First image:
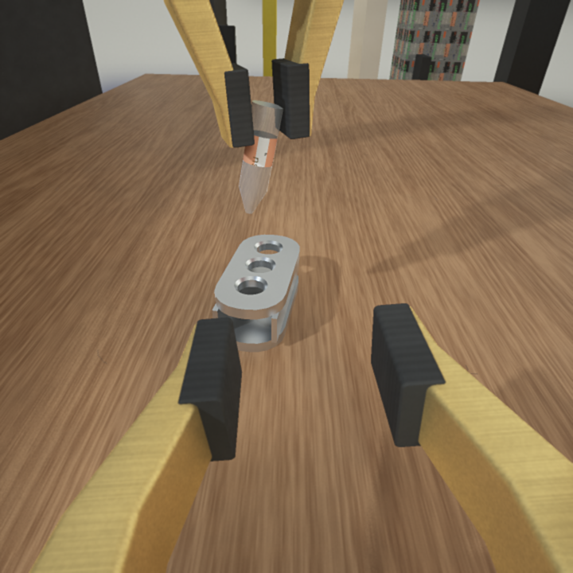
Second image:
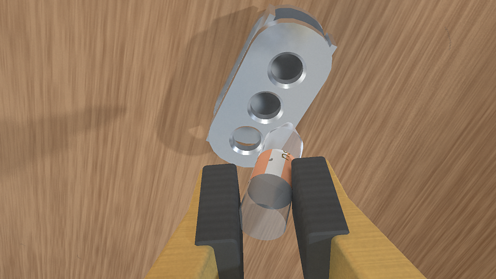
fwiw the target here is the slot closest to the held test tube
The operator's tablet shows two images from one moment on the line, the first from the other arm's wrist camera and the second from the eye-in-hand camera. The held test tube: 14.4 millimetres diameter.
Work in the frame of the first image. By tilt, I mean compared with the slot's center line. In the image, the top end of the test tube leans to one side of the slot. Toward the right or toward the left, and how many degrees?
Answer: Toward the right, 11.3°
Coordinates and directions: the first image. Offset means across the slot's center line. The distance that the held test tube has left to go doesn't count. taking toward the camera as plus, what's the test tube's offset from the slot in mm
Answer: -5.0 mm
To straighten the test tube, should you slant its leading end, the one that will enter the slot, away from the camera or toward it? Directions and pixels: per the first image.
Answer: away
